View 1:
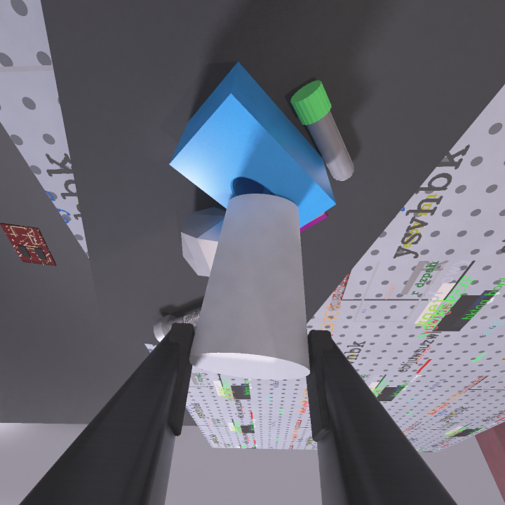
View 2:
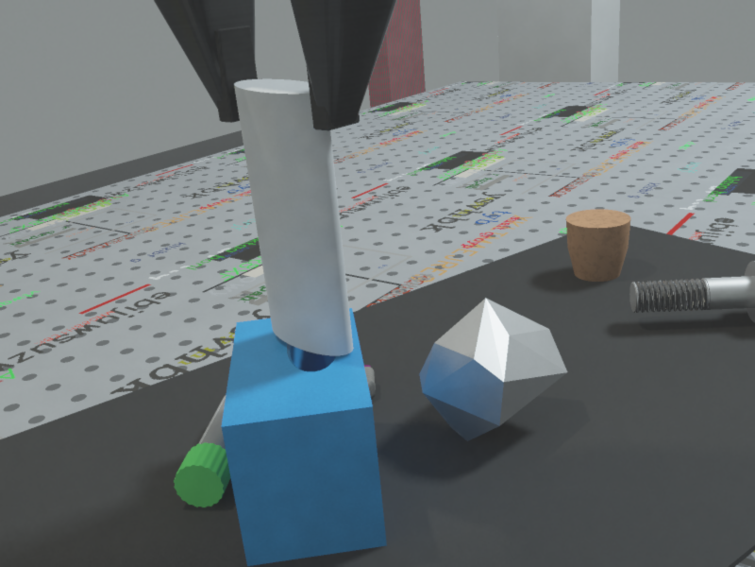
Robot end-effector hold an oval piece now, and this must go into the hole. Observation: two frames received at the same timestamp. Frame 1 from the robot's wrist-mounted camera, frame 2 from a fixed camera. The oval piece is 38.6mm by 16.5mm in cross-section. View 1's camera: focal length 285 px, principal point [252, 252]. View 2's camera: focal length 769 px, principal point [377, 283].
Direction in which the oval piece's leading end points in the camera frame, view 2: [0.08, 0.90, 0.44]
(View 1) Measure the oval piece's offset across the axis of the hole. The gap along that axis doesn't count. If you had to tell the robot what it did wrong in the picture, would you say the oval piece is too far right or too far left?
I'd say it's too far right.
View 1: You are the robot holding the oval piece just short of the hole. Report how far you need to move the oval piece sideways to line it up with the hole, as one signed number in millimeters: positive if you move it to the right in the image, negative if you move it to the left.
-1.4 mm
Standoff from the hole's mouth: 2.4 mm
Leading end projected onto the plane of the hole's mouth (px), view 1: [263, 204]
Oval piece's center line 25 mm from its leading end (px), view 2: [303, 274]
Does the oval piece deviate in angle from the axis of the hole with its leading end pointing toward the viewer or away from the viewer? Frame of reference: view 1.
Away
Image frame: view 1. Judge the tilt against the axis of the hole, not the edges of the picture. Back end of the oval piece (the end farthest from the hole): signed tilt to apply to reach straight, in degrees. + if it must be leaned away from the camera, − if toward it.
3.1°
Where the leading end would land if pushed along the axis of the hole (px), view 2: [312, 343]
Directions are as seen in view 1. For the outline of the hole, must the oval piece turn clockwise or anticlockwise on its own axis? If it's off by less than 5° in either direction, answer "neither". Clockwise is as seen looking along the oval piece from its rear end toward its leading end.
Clockwise
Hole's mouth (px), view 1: [260, 202]
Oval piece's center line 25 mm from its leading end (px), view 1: [260, 236]
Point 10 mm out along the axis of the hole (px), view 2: [309, 320]
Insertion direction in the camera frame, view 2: [0.09, 0.93, 0.37]
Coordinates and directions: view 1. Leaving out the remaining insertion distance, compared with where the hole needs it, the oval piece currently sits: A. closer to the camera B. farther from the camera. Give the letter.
B
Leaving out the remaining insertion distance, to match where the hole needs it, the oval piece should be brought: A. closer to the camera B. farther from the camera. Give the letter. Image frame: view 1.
A
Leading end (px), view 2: [311, 337]
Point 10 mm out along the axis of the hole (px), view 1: [260, 213]
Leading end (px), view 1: [263, 207]
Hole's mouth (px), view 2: [312, 345]
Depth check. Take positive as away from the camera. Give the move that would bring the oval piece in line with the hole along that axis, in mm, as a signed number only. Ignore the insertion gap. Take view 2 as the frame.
-2.0
